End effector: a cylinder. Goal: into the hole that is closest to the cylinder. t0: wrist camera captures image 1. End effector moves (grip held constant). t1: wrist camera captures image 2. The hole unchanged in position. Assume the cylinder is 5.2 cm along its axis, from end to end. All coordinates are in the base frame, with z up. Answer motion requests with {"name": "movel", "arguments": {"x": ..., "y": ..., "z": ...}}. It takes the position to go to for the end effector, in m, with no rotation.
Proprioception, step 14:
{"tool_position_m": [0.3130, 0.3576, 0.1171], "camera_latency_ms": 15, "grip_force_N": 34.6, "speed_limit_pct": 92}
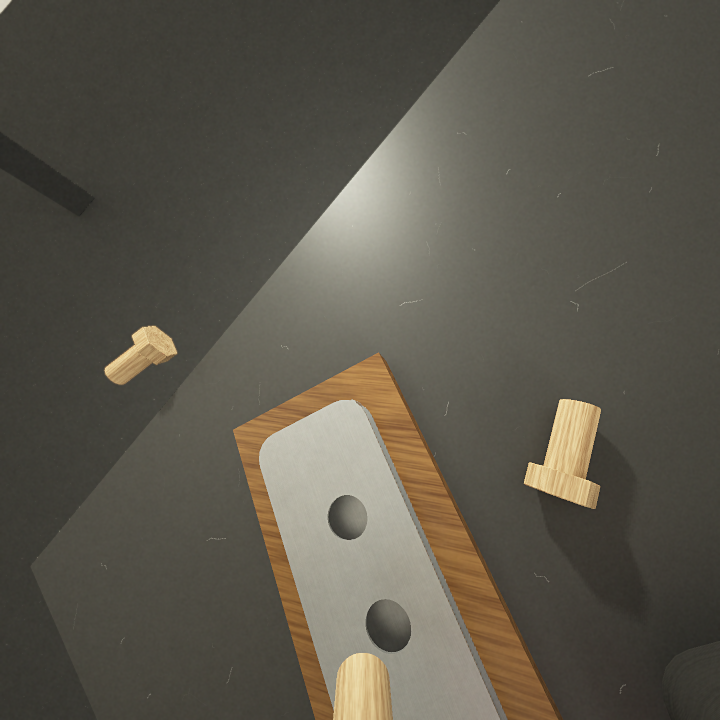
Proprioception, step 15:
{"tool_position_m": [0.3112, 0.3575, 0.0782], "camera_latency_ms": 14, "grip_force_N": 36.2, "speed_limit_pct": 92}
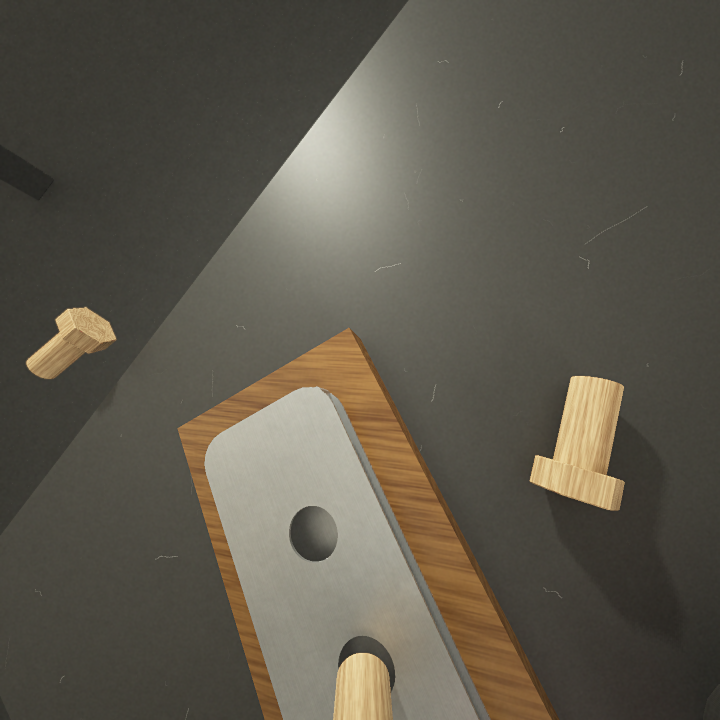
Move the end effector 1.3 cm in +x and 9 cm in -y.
{"name": "movel", "arguments": {"x": 0.3242, "y": 0.2675, "z": 0.0782}}
